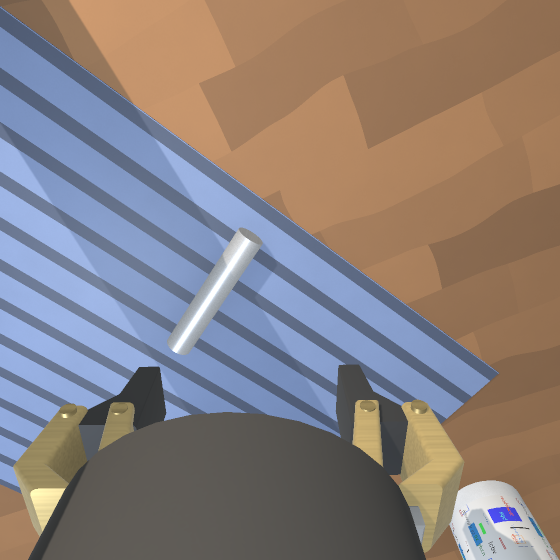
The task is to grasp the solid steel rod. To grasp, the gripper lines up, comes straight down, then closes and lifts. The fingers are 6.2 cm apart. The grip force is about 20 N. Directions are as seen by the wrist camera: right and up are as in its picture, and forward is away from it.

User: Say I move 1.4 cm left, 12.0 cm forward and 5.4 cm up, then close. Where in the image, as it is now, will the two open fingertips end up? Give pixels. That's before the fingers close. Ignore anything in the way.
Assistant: (192, 256) and (290, 256)

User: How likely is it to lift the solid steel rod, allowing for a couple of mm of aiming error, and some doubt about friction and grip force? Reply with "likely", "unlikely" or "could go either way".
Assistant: unlikely

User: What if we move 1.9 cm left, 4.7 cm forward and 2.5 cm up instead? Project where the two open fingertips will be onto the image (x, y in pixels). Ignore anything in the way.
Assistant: (149, 312) and (282, 310)

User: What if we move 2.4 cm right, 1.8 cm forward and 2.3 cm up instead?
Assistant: (236, 320) and (392, 319)

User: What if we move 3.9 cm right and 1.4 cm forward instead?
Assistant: (272, 381) and (431, 380)

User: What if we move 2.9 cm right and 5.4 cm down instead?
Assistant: (243, 543) and (417, 541)

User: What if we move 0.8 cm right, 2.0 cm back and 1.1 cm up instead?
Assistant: (172, 370) and (371, 368)

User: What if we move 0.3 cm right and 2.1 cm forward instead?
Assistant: (185, 377) and (338, 376)

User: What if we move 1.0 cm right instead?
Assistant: (192, 391) and (366, 389)

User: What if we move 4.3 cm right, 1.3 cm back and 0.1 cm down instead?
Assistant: (284, 404) and (473, 402)
